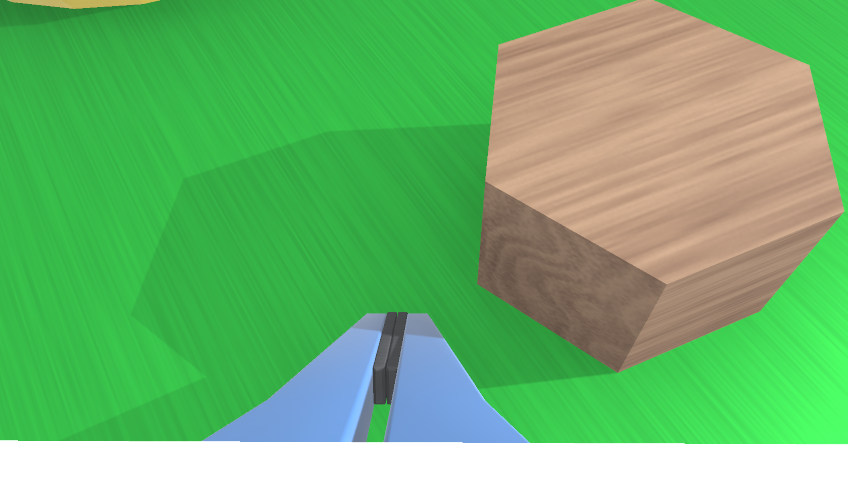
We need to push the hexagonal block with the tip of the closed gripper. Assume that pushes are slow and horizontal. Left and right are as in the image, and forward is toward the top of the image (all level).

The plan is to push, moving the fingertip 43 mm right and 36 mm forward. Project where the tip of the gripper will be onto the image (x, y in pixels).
[579, 189]

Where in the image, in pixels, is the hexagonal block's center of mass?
[632, 181]

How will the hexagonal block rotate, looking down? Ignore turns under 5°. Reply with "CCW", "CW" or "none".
CW

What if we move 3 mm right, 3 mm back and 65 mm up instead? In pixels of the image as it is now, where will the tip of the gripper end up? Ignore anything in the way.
[393, 139]
